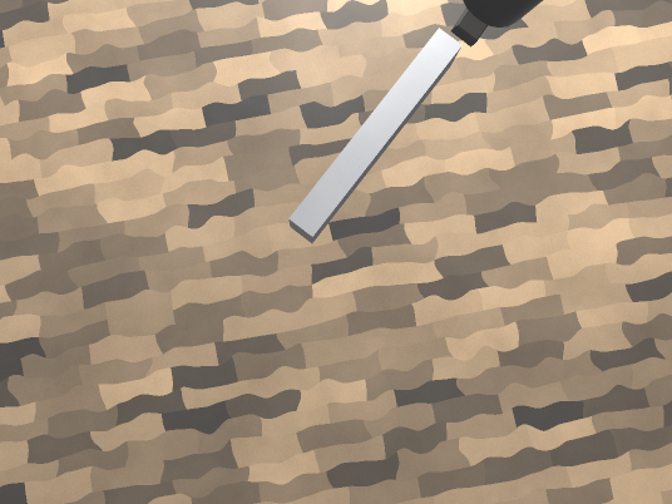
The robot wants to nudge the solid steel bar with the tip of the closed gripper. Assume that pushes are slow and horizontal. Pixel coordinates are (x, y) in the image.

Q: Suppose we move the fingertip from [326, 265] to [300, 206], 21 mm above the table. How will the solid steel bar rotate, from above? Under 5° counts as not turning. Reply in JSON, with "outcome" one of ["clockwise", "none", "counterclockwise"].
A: {"outcome": "clockwise"}
